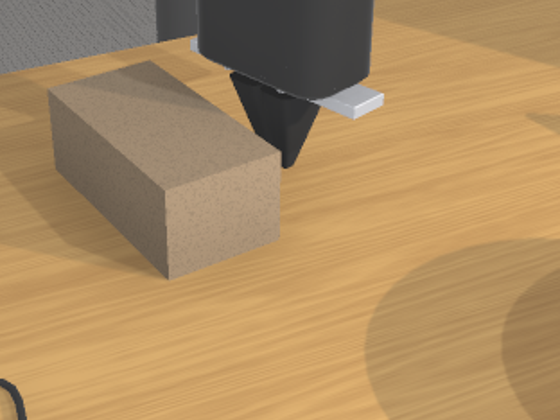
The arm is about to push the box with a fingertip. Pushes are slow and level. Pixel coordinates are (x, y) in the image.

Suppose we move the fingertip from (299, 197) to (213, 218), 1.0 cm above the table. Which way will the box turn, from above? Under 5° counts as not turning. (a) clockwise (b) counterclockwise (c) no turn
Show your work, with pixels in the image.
In the image, it goes mostly left.
The center of mass is at (158, 161). Projected to the push's height, it's at (159, 183).
The push's line passes below the center of mass.
Pushing left, below the center of mass, turns it clockwise.
Answer: a
